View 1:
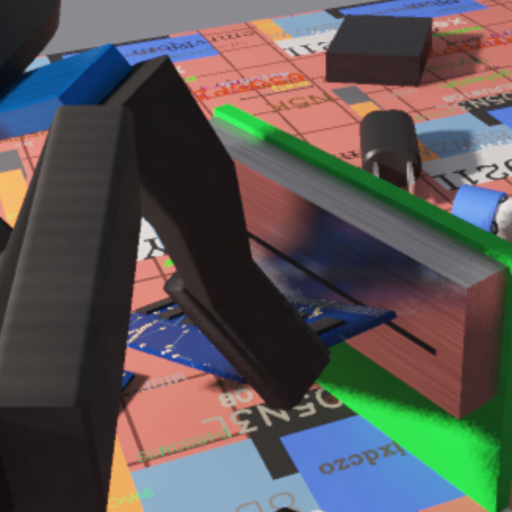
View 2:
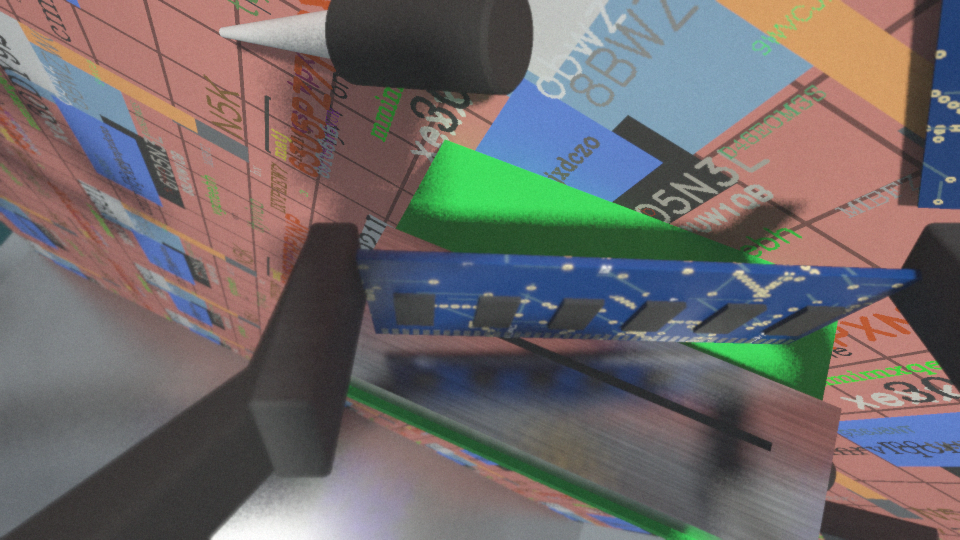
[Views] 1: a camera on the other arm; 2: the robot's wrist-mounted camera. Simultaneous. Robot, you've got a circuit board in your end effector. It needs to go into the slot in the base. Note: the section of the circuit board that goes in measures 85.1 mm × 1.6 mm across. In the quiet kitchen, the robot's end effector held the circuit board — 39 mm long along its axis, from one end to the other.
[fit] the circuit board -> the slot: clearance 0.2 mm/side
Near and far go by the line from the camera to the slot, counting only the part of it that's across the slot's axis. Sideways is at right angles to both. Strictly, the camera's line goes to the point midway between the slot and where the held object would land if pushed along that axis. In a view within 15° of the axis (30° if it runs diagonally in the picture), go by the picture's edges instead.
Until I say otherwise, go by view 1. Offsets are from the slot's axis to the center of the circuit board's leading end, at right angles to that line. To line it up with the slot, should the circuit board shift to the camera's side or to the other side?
the camera's side
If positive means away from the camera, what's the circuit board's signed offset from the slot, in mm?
+3 mm
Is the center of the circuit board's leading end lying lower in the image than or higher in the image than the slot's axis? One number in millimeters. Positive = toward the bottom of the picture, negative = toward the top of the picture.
3
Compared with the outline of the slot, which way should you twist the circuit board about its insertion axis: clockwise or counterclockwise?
Twist it clockwise.
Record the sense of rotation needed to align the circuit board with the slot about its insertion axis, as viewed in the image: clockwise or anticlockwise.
clockwise
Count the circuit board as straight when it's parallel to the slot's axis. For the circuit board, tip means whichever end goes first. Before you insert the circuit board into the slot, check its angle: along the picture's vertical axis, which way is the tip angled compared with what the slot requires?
Down
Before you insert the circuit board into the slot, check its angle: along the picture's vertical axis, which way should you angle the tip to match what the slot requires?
Up
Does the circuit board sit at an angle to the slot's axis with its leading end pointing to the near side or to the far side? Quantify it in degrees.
near side, 1.9°
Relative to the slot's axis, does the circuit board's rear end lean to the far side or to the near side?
far side
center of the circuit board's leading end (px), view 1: (289,297)
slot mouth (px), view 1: (309,272)
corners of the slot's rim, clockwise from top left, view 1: (213,208), (430,346), (430,353), (213,215)
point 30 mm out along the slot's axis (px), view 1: (209,319)
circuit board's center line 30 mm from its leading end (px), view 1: (184,339)
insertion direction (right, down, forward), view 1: [0.80, -0.32, 0.51]
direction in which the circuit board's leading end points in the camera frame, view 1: [0.83, -0.27, 0.48]
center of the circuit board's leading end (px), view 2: (586,335)
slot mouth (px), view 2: (571,364)
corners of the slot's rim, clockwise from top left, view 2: (397,286), (764,439), (762,448), (394,294)
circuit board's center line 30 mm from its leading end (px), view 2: (632,284)
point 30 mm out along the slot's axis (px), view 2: (602,314)
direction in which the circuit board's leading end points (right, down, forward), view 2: [-0.08, 0.37, 0.92]
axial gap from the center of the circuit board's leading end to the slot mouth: 6 mm
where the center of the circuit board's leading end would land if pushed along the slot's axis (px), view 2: (580,344)
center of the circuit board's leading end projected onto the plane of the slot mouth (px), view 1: (308,288)
